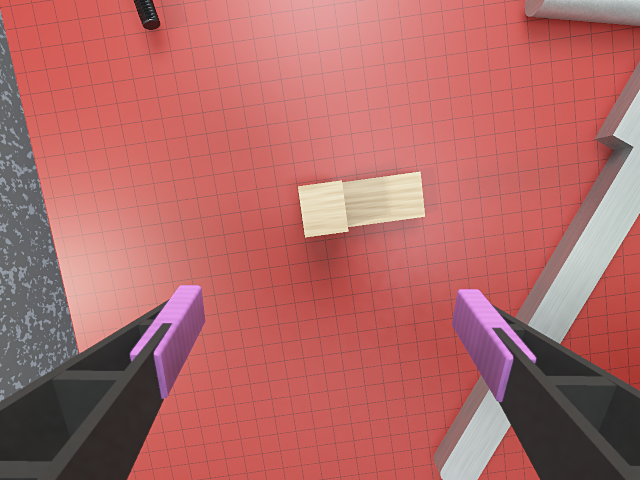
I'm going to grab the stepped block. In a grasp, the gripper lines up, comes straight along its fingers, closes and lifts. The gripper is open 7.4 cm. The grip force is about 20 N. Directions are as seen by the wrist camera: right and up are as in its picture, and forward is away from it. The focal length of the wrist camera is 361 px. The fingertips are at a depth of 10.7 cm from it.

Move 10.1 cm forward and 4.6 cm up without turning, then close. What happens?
It's held firmly, and lifts cleanly.

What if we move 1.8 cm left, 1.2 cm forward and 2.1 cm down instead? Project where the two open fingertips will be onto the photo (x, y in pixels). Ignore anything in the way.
(159, 362) and (385, 365)
